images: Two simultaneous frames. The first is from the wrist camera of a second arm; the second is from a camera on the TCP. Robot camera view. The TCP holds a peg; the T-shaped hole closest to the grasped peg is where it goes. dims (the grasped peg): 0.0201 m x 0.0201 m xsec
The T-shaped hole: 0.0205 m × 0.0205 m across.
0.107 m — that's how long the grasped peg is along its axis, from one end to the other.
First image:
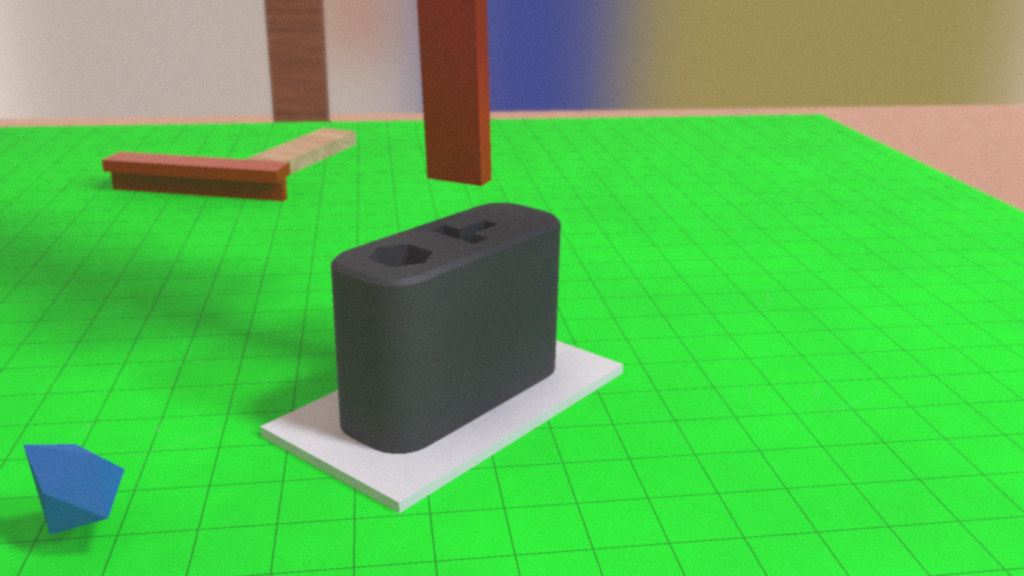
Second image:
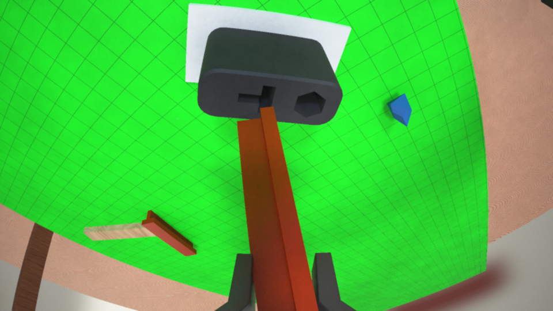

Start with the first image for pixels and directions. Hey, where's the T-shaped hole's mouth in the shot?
[471, 229]
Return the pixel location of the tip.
[468, 173]
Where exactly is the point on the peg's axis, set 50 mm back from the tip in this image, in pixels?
[462, 17]
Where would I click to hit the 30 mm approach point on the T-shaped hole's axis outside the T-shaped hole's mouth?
[472, 141]
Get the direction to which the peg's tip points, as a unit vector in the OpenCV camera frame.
[0.02, 0.91, 0.42]
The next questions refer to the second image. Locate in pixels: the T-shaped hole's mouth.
[255, 99]
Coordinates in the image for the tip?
[255, 122]
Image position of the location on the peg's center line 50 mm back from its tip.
[267, 199]
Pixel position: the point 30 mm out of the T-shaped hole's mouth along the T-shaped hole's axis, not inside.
[258, 134]
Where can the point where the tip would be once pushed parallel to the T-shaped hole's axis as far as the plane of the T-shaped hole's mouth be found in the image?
[254, 101]
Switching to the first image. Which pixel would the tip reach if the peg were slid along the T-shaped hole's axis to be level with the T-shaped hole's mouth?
[468, 227]
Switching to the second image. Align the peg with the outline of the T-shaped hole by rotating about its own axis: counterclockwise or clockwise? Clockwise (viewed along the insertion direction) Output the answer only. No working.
Clockwise
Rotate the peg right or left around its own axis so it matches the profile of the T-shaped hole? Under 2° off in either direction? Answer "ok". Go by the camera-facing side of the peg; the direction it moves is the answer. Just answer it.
Right
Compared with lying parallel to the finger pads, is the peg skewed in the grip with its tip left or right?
Left
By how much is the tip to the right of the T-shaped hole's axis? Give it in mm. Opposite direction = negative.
-1
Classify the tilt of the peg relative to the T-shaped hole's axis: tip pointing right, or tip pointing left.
Left
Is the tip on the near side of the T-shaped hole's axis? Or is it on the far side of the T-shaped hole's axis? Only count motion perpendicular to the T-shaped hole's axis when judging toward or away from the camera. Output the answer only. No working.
Far side
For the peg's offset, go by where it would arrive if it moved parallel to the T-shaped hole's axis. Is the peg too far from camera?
Yes
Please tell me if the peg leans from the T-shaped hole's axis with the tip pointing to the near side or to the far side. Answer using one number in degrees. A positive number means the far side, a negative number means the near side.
-1
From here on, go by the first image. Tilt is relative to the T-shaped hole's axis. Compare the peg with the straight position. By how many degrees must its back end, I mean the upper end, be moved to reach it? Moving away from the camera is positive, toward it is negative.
+3°
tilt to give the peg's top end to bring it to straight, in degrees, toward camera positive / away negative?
-3°
